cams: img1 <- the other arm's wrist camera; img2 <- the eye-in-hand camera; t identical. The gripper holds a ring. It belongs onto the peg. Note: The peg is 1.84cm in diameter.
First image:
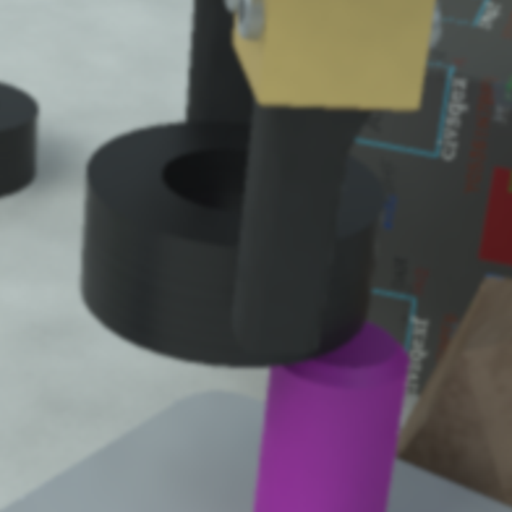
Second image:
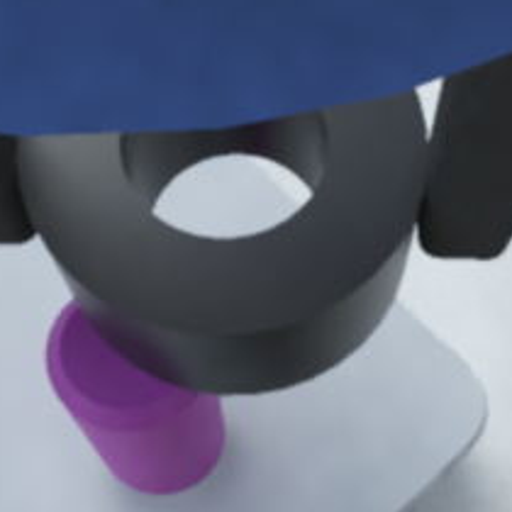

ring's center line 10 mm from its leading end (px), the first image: x=232, y=228
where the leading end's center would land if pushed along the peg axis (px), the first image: x=225, y=299
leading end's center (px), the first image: x=225, y=294
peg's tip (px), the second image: x=126, y=346
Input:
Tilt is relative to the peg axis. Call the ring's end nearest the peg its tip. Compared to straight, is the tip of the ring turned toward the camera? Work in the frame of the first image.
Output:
No
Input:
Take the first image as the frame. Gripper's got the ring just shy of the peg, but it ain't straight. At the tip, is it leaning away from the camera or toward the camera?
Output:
Away
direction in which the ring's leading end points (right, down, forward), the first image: [-0.13, 0.87, 0.47]
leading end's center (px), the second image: x=236, y=232
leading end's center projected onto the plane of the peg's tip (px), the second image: x=237, y=236
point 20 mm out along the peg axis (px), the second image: x=91, y=262
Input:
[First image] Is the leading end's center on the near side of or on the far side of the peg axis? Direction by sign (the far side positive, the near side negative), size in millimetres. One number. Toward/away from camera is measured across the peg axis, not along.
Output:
8.1
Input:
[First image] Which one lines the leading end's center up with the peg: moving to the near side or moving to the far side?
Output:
near side
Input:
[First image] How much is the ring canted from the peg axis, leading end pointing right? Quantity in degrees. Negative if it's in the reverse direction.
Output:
0
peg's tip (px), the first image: x=342, y=340
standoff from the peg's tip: 0.8 mm
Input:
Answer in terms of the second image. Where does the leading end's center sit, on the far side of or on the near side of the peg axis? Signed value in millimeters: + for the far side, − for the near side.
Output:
10.6
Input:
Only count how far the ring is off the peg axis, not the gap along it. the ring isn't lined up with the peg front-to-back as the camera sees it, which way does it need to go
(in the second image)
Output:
forward, toward the camera
